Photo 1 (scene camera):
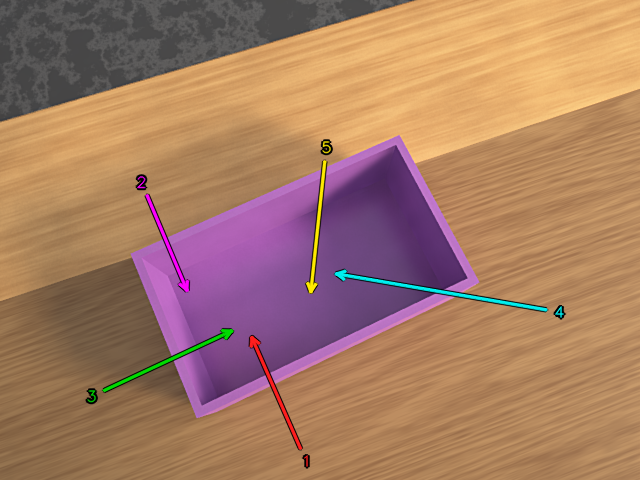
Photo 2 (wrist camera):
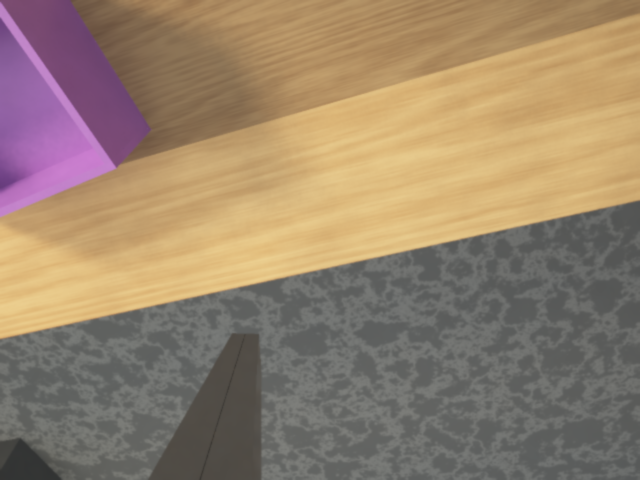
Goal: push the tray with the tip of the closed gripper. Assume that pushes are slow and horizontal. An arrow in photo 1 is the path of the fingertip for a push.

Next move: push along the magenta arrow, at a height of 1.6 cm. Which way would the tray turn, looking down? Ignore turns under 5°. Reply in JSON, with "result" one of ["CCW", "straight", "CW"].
{"result": "CCW"}
